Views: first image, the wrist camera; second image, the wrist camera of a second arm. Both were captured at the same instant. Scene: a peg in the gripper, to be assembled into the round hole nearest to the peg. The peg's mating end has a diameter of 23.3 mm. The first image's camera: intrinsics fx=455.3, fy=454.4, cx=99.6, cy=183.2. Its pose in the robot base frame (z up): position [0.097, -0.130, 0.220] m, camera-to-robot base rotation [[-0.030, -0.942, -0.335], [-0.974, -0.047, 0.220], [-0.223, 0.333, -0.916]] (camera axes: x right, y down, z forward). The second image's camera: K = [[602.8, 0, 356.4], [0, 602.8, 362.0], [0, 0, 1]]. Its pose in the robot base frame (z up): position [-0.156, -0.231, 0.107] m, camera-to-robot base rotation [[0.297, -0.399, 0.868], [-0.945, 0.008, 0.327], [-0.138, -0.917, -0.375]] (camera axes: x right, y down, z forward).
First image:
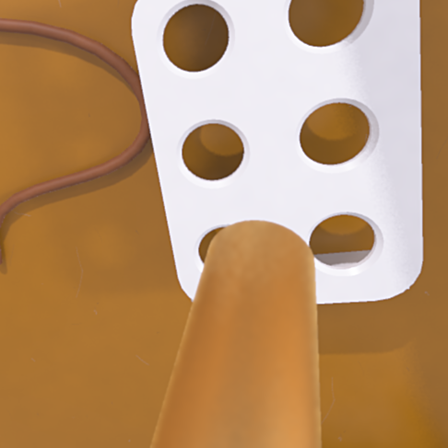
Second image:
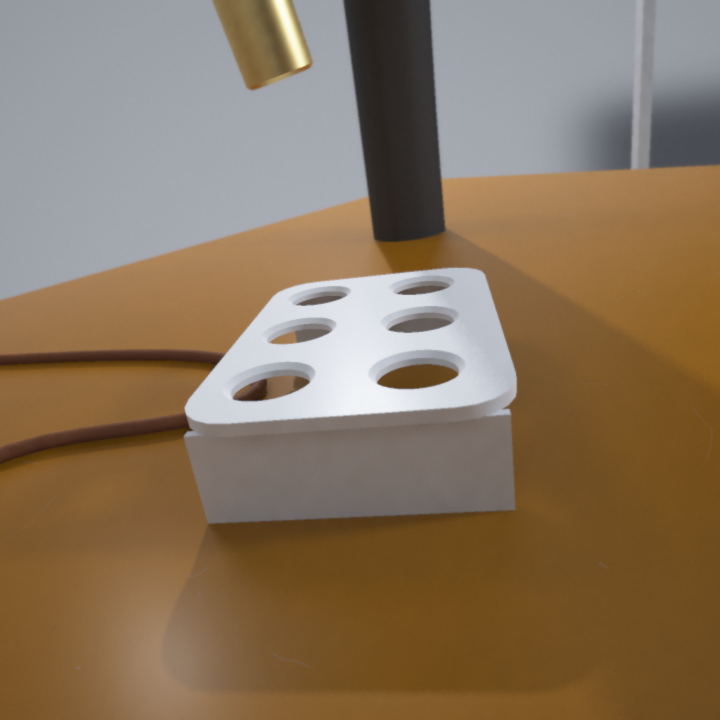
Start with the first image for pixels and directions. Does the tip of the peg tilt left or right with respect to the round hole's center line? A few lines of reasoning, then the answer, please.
Tip at [259, 259]
30 mm back along its center line: [246, 361]
If it were straight, that would be at [276, 344]
The difference has a component of 32.0 px left
At about 6.05 px/mm, that's 32.0 / 6.05 = 5.3 mm
Its tail end leans asin(5.3 / 30) = 10° that way, so its tip points right
Answer: right
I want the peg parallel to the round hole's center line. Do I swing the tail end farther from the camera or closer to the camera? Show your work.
If it were straight, the peg would be seen about 29° from end-on
It's seen about 37° from end-on
Its tail end leans 37 - 29 = 8° farther from the camera, so its tip points closer to the camera
Answer: closer
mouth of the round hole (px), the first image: [212, 154]
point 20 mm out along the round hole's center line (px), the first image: [212, 169]
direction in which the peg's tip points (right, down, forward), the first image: [0.36, -0.47, 0.81]
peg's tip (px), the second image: [281, 79]
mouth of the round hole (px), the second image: [298, 330]
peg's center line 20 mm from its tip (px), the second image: [256, 12]
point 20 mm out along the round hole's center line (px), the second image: [289, 279]
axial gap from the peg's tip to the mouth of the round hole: 87.1 mm
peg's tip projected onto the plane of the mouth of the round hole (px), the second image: [323, 329]
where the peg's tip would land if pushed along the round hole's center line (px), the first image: [238, 155]
